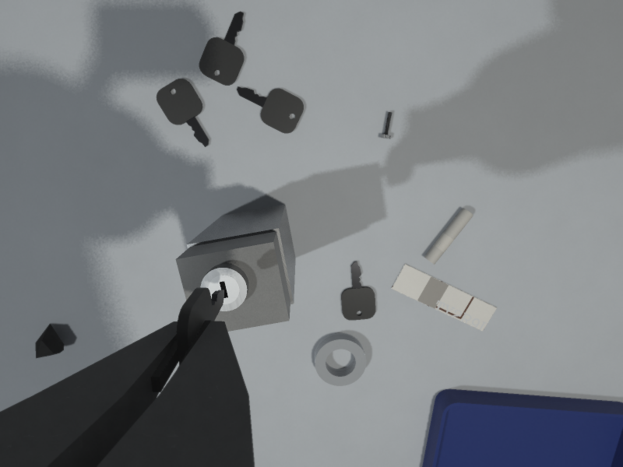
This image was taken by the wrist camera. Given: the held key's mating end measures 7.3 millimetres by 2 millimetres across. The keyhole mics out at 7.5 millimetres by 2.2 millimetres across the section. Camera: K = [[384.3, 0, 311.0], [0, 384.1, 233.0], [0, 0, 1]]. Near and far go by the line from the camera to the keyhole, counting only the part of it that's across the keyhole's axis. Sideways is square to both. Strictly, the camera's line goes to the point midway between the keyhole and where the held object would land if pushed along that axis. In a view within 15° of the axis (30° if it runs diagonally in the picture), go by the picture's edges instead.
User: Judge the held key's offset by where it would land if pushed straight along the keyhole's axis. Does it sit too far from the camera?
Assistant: No.
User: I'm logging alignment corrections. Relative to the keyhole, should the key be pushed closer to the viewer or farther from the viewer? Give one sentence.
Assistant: It should be pushed farther from the viewer.
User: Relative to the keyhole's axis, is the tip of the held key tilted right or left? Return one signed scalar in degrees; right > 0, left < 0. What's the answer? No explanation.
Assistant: 0.3
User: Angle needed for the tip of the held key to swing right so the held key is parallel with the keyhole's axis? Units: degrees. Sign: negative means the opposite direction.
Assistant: -0.3
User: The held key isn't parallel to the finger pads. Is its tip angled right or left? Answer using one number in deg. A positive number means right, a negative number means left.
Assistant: 0.0
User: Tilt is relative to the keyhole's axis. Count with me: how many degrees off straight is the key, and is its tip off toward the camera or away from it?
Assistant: 2.8 degrees, toward the camera.
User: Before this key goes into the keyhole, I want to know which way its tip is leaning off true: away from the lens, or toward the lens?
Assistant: Toward the lens
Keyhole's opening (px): (223, 289)
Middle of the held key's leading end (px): (221, 292)
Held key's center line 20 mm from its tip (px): (208, 315)
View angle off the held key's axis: 26.3°
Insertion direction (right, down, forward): [-0.03, -0.21, 0.98]
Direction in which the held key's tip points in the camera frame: [0.00, -0.25, 0.97]
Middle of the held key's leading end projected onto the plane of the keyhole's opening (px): (228, 279)
